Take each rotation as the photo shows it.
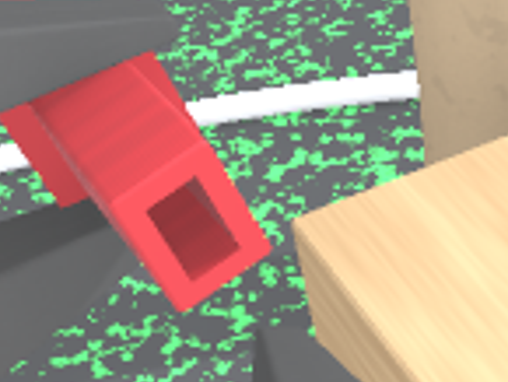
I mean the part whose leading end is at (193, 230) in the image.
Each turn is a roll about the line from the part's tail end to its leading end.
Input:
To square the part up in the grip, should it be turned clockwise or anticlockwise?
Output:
Clockwise
